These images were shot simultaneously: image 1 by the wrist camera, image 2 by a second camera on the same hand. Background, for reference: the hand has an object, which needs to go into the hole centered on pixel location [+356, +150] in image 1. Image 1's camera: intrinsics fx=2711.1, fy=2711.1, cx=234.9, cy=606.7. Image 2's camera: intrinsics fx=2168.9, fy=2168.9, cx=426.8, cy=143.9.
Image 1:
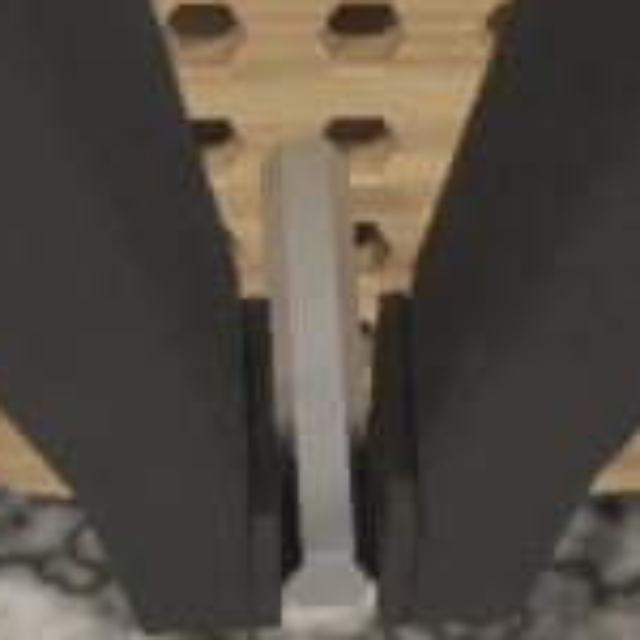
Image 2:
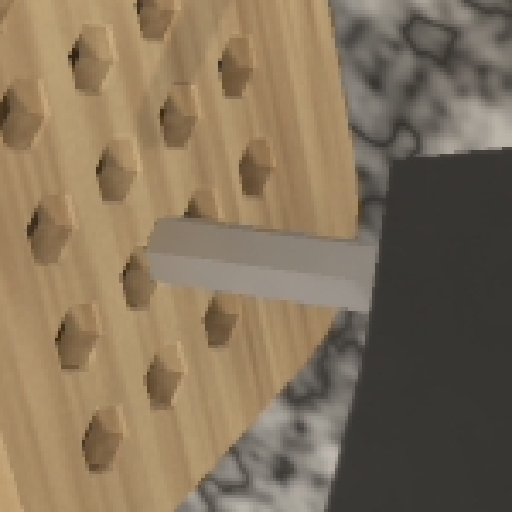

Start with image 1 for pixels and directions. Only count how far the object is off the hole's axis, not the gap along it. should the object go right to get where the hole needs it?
yes
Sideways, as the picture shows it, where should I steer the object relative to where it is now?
Further right
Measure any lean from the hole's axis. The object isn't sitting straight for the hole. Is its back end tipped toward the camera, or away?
Away
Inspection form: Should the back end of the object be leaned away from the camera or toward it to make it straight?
The back end should be leaned 2° toward the camera.
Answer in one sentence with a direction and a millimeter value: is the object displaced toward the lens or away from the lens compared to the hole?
It is displaced 5 mm toward the lens.
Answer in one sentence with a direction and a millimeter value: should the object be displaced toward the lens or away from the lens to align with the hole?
It should be displaced 5 mm away from the lens.
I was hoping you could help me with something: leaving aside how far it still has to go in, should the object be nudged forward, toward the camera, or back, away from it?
back
